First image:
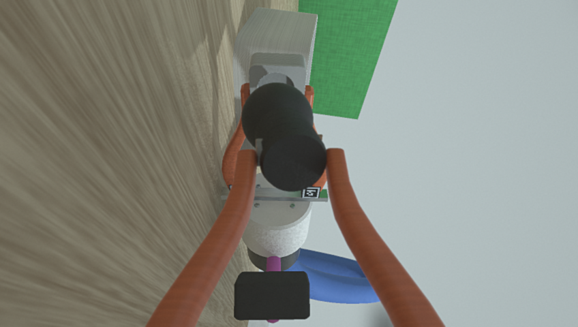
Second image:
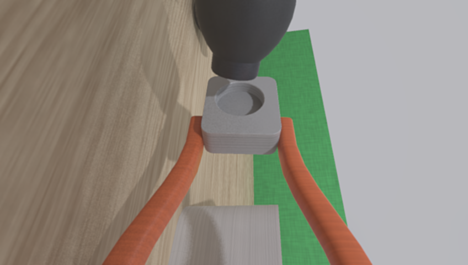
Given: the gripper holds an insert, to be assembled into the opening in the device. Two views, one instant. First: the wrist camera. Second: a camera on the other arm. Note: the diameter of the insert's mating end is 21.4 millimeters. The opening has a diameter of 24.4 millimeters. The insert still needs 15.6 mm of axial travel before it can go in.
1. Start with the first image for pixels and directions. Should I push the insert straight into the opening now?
Not yet. Tilt the insert's rear end 8° left and 20° away from the camera, pivoting on its tip. Shift the insert 2.6 mm right. Then push it straight in.
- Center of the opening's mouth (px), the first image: (275, 89)
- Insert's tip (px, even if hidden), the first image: (271, 103)
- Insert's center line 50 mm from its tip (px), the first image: (283, 134)
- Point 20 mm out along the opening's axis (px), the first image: (275, 107)
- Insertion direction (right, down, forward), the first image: [-0.01, -0.73, 0.69]
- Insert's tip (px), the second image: (234, 72)
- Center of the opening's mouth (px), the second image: (239, 97)
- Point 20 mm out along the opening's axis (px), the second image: (240, 63)
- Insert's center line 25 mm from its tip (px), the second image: (243, 12)
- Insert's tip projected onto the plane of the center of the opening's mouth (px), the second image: (234, 98)
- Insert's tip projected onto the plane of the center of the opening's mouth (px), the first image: (272, 89)
